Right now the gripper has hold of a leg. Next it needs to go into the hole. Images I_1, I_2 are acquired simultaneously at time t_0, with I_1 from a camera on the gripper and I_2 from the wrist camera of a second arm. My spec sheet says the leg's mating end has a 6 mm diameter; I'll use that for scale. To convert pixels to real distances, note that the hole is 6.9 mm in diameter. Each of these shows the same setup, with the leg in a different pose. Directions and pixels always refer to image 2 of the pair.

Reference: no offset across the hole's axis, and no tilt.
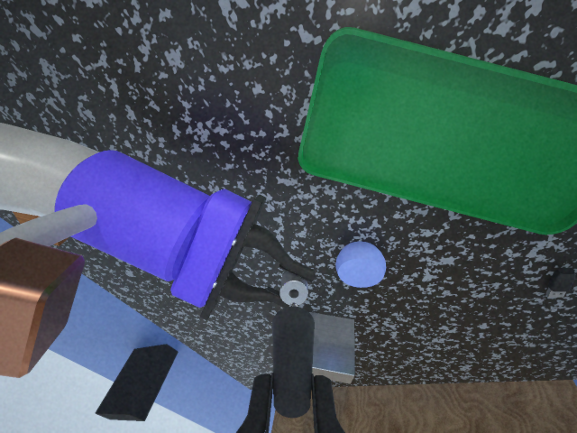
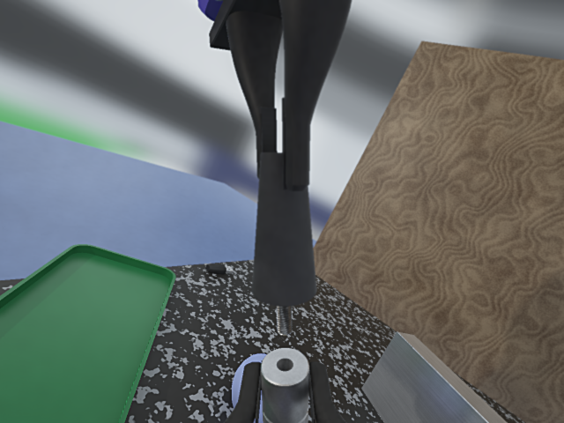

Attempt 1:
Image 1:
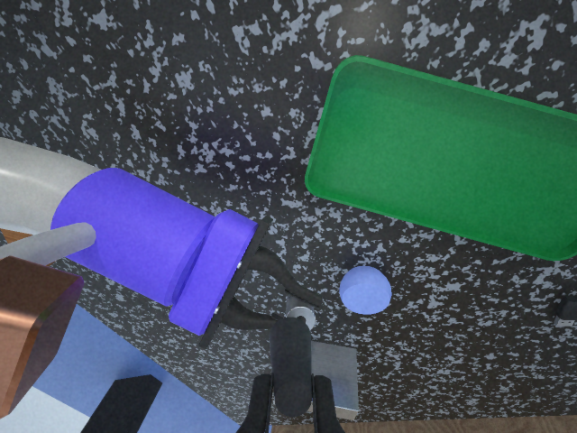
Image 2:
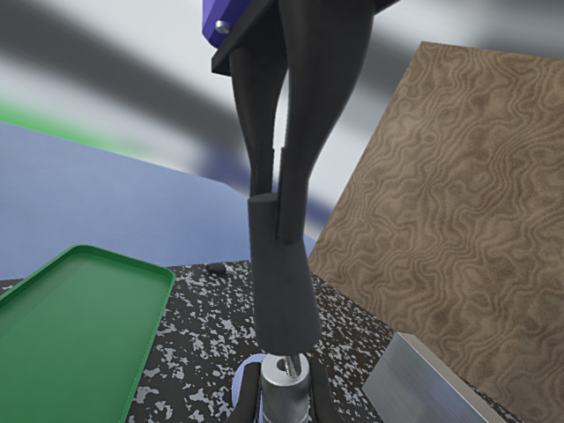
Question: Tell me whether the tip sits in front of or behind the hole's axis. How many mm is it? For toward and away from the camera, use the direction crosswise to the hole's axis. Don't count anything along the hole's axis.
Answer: in front, 6 mm
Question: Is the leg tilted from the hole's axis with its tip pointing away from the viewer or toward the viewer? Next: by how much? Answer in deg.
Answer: away, 2°
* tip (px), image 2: (294,371)
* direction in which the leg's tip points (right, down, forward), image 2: [0.12, 0.96, 0.26]

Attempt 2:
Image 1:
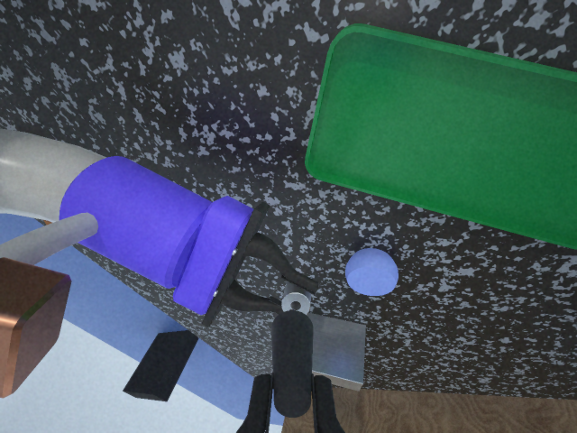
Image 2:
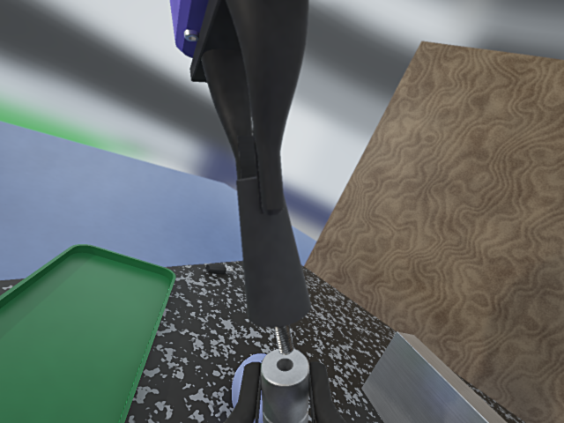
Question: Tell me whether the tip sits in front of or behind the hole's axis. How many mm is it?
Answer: in front, 2 mm
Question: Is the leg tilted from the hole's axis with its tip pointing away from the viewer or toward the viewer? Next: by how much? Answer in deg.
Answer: toward, 2°
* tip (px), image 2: (286,350)
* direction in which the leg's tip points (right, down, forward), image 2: [0.15, 0.97, 0.20]

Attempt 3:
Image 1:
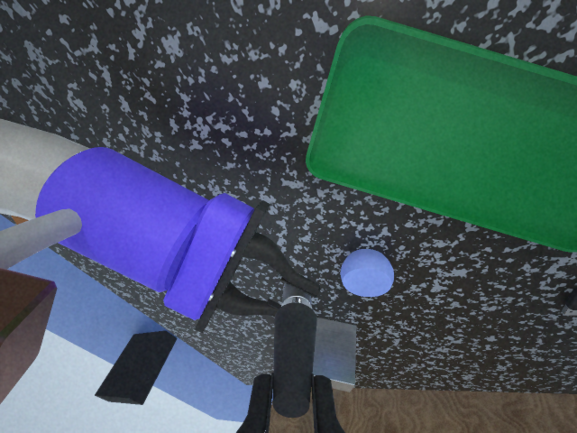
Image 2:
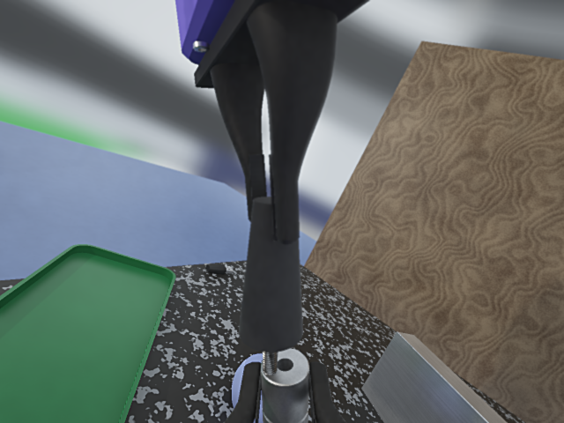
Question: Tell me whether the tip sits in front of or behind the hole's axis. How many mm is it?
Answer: in front, 3 mm
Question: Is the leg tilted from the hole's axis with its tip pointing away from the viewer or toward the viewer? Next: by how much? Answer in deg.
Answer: 0°
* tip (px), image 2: (269,369)
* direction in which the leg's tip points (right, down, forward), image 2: [-0.04, 0.97, 0.24]

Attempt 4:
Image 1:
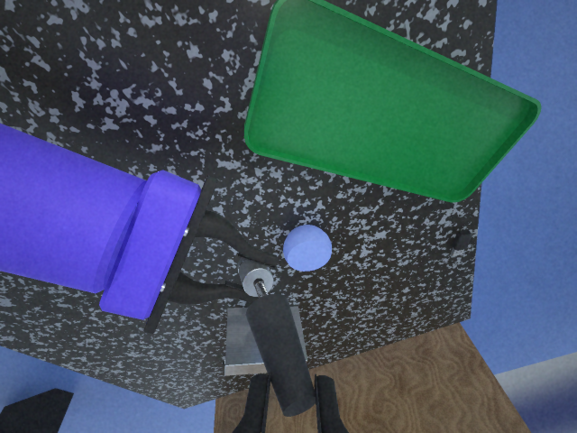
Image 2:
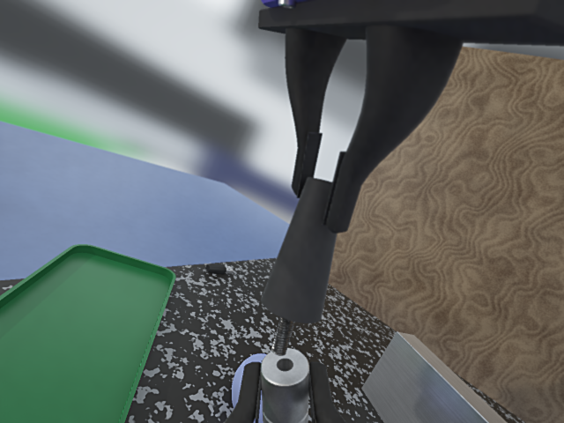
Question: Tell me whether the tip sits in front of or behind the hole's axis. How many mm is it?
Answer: in front, 2 mm
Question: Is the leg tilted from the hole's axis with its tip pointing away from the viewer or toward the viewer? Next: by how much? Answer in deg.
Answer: toward, 10°
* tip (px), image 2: (278,351)
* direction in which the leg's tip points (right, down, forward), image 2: [-0.27, 0.96, 0.06]
